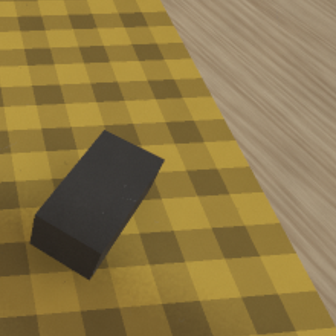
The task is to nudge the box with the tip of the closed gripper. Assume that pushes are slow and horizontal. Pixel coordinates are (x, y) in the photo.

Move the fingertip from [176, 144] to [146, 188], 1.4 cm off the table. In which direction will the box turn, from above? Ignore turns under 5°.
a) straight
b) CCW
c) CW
c

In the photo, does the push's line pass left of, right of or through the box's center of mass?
Right of it
